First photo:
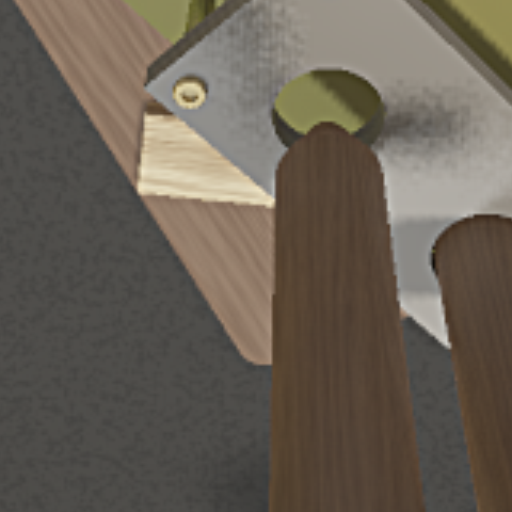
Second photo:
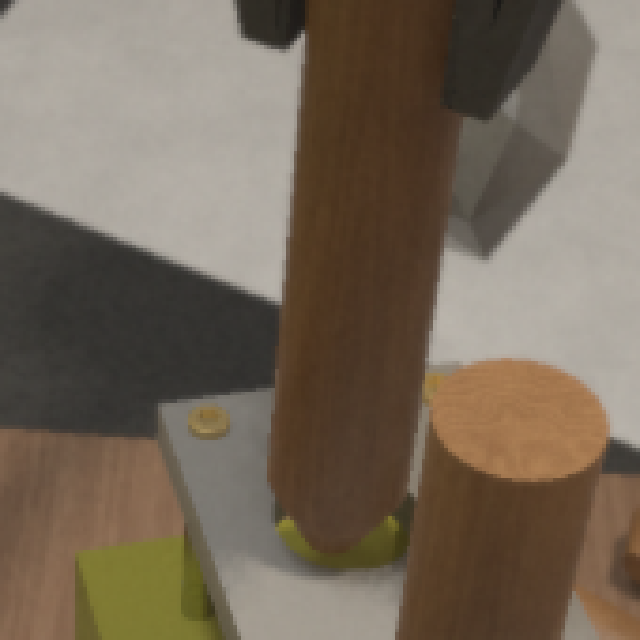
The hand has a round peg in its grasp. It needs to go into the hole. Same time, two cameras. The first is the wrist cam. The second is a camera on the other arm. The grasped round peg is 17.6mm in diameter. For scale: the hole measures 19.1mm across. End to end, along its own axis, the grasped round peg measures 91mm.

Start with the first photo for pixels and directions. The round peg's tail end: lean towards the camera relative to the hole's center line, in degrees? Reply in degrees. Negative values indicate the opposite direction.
0.0

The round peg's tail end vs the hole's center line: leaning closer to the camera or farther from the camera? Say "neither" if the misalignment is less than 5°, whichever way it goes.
neither

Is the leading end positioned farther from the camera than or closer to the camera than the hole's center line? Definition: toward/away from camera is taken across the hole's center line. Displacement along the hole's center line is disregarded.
Farther

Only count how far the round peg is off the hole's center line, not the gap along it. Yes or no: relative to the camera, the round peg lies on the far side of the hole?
Yes
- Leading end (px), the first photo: (326,137)
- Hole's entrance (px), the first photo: (328,116)
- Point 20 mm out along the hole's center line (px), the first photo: (333,196)
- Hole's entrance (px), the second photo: (347,516)
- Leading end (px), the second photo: (331,535)
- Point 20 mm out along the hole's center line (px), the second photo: (361,400)
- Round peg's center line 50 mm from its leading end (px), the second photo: (368,221)
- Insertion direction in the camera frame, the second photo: [-0.05, 0.71, 0.70]
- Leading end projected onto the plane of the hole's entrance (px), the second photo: (331,536)
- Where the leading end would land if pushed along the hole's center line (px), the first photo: (326,137)
